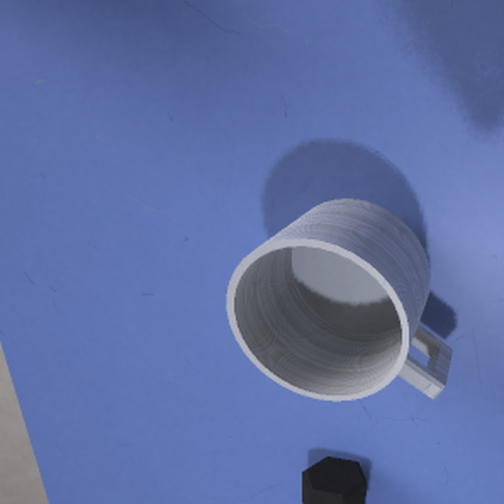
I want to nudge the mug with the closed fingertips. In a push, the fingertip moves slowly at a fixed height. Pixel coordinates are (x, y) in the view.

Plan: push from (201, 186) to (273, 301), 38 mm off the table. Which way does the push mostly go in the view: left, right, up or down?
down

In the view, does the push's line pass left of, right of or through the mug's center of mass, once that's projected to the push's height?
Left of it

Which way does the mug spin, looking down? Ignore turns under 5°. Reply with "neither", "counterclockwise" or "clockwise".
counterclockwise
